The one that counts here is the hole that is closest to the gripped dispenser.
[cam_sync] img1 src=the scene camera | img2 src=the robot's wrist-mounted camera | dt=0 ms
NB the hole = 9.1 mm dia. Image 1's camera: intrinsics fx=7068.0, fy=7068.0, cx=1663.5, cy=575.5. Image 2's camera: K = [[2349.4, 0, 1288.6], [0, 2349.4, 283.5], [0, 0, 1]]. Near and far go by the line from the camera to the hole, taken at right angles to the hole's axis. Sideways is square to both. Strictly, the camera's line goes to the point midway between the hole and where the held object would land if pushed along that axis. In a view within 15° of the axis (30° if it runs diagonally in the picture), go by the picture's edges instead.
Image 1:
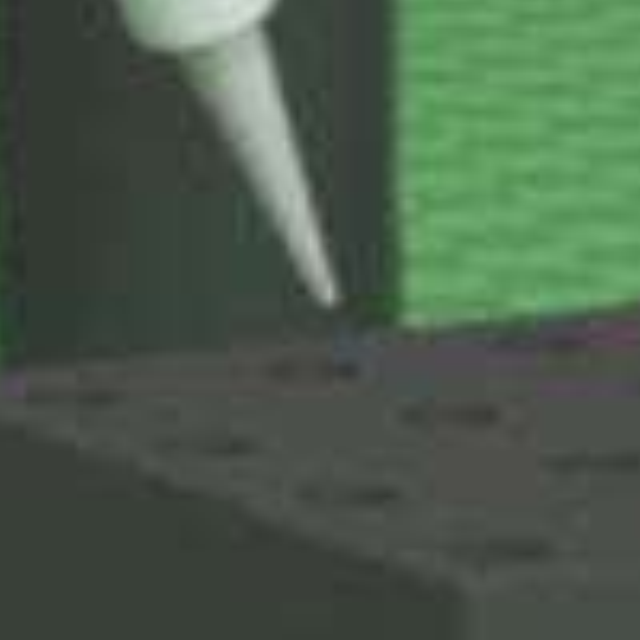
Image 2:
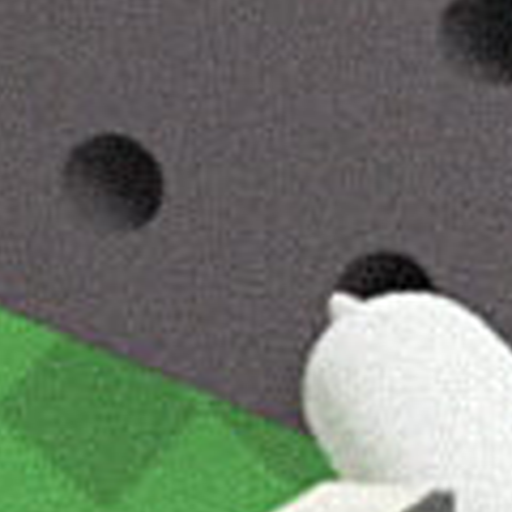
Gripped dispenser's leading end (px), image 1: (326,299)
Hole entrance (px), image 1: (311,370)
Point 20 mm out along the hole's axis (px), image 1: (308,163)
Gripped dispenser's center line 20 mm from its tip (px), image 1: (255,129)
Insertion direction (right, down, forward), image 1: [-0.03, 0.97, 0.22]
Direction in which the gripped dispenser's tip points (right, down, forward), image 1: [0.22, 0.78, 0.59]
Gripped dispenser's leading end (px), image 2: (339,304)
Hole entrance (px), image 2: (386,300)
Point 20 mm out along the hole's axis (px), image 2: (296,339)
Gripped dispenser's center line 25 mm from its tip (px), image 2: (386,363)
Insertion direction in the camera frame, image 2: [-0.02, -0.15, 0.99]
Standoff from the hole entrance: 6.7 mm
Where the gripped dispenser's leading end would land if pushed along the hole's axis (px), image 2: (368,292)
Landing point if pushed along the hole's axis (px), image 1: (327,368)
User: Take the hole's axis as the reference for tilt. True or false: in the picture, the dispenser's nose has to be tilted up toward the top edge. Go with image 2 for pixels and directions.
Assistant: False
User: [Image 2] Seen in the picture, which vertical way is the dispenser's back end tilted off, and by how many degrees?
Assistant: Down, 13°
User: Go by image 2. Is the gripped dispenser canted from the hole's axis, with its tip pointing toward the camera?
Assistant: No
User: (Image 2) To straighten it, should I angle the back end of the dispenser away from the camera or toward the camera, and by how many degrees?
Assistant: Away from the camera, 25 degrees
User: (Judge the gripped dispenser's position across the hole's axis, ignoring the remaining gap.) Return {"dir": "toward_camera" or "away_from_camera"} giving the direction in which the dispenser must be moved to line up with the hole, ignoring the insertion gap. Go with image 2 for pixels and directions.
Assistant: {"dir": "toward_camera"}
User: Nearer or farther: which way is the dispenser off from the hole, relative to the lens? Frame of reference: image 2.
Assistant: Farther
